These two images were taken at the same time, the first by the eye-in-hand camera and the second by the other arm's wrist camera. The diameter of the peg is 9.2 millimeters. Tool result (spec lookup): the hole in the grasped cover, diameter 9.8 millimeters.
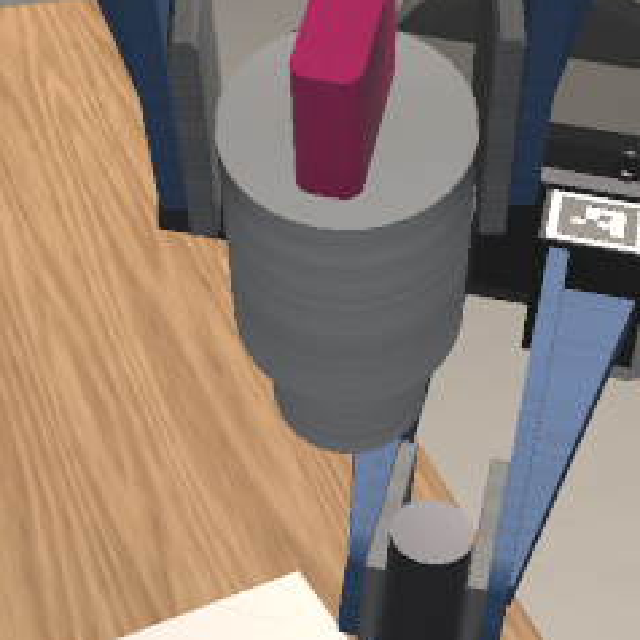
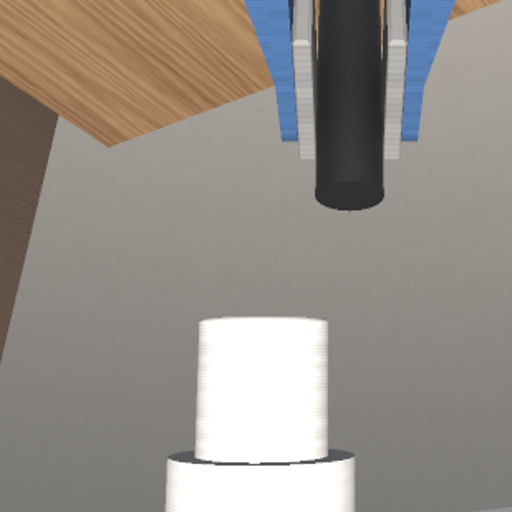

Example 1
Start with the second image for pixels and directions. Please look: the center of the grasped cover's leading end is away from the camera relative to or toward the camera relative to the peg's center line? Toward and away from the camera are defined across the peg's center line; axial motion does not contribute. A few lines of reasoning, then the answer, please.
The second image: leading end at [264, 319], peg at [349, 196]
The first image: leading end at [349, 386], peg at [431, 531]
Let g be the gap along the axis, d the offset away from the second image's camera, and s the offset to the right in the second image
s ≈ -10.6 mm
In the second image it looks 15.1 mm out along the axis: 0.9 g + 0.43 d + 0.02 s = 15.1
In the first image it looks 13.4 mm out along the axis: 0.67 g - 0.73 d - 0.09 s = 13.4
Solving: g = 17.5 mm, d = -1.0 mm
So: toward
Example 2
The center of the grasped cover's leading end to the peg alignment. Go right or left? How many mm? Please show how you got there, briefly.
Leading end at [264, 319], peg at [349, 196]
Gap along the axis ≈ 17.4 mm
Pushed straight on, it lands at [269, 191]
Its miss has a component of 79.7 px left
Scale that way ≈ 7.52 px/mm
Offset = 79.7 / 7.52 = 10.6 mm
So: right, 10.6 mm
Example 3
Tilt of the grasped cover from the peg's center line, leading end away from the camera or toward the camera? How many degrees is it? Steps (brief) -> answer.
If it were straight, the grasped cover would be seen about 72° from end-on
It's seen about 89° from end-on
Its tail end leans 89 - 72 = 17° away from the camera, so its leading end points toward the camera
So: toward, 17 deg
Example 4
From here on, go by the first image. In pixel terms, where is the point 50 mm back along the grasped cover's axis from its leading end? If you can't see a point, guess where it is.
[346, 75]
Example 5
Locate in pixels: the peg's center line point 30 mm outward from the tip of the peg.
[457, 323]
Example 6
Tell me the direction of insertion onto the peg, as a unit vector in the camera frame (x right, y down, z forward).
[-0.05, 0.82, 0.57]
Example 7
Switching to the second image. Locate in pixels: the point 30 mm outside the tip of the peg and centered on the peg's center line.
[349, 426]
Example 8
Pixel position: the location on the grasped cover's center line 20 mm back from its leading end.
[261, 491]
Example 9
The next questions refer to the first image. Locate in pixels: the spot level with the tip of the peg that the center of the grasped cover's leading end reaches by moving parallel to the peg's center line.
[340, 502]
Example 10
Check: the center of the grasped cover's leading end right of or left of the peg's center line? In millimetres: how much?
left, 10.3 mm
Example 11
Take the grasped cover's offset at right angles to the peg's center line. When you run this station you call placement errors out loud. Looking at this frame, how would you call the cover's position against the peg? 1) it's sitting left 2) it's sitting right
1
